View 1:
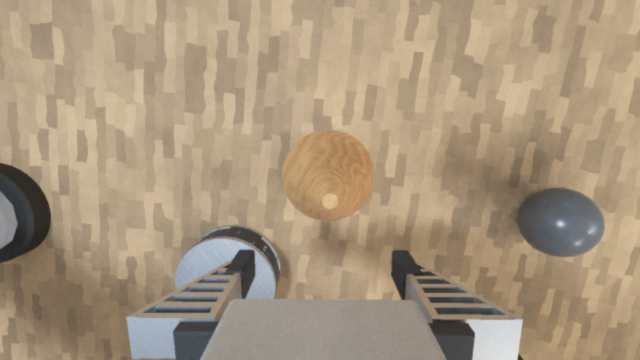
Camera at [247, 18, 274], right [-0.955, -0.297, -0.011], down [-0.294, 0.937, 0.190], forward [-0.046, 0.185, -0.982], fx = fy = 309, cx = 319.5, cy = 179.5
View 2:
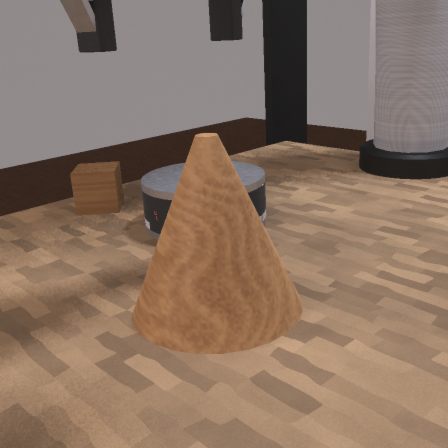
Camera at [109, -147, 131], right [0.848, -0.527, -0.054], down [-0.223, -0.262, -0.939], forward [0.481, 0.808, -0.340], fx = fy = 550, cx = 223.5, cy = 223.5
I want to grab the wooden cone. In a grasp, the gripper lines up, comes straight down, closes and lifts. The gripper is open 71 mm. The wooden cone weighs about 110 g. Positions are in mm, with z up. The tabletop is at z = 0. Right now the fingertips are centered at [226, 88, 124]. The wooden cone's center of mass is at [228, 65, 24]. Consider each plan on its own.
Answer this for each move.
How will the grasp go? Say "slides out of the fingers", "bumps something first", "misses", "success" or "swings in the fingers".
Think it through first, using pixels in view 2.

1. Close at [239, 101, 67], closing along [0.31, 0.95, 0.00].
Open fingertips: [180, 145] and [205, 174]
Their height above the table: 67 mm
Way in: a finger hits the wooden cone at [195, 137].
Answer: bumps something first

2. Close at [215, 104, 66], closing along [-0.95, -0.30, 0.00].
Open fingertips: [88, 183] and [195, 152]
Their height above the table: 66 mm
Way in: clear.
Between the pads: nothing. They close 22 mm to the side of it.
Answer: misses
